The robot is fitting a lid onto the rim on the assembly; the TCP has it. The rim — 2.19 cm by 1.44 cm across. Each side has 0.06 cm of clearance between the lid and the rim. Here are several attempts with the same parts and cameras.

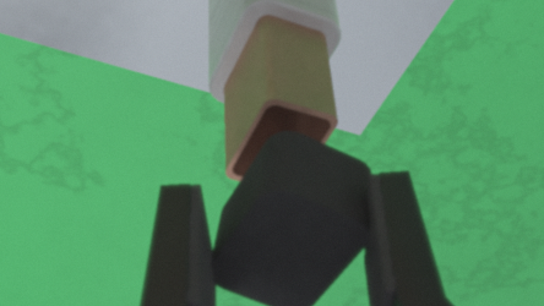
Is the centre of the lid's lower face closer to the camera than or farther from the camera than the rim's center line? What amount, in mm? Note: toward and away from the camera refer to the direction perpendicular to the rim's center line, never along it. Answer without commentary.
Closer, 3 mm
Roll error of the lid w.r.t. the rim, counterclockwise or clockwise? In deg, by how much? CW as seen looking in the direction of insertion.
Clockwise, 2 degrees

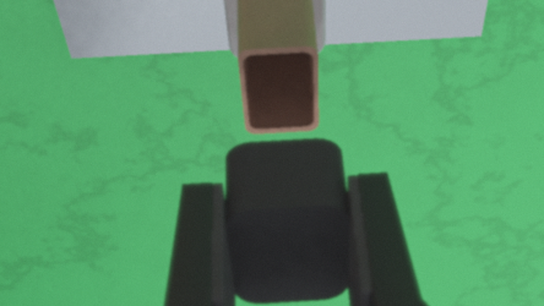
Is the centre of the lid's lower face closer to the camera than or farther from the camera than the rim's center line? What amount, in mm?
0 mm
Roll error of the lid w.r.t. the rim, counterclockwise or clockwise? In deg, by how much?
0 degrees

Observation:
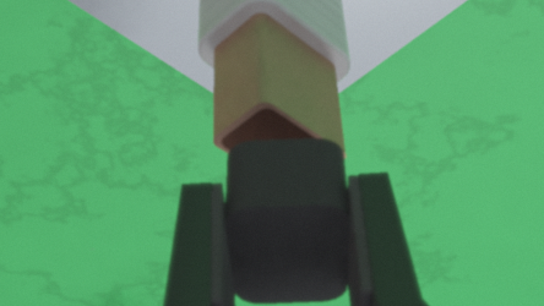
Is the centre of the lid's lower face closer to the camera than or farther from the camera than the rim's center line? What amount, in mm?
Closer, 2 mm
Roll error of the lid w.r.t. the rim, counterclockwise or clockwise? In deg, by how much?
Clockwise, 43 degrees

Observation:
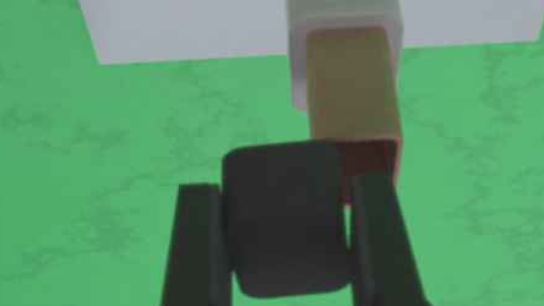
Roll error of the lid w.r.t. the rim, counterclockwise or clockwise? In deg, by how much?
Counterclockwise, 4 degrees

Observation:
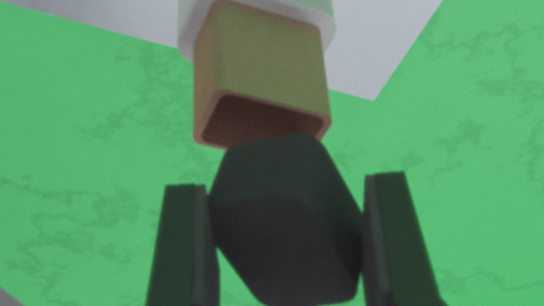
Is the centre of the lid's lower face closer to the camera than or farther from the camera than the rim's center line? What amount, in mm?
Farther, 4 mm
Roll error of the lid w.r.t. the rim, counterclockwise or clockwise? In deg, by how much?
Clockwise, 41 degrees

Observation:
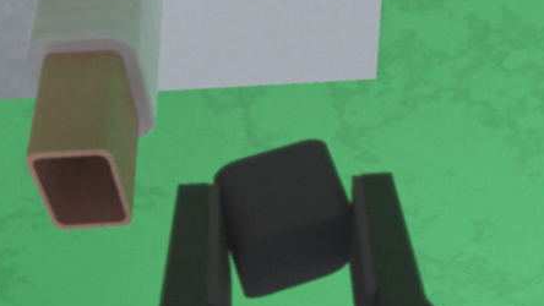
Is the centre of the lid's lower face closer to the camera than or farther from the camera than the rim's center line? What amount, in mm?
Closer, 10 mm
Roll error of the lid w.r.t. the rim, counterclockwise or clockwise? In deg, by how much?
0 degrees
